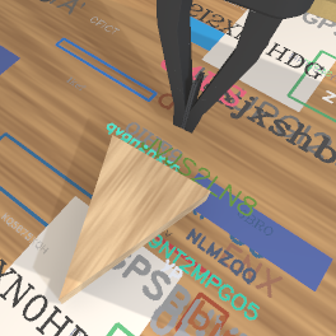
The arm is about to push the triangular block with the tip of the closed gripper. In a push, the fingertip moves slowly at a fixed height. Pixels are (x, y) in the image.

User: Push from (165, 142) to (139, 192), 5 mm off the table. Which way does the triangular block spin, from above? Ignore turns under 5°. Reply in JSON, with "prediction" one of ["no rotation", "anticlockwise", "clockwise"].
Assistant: {"prediction": "no rotation"}
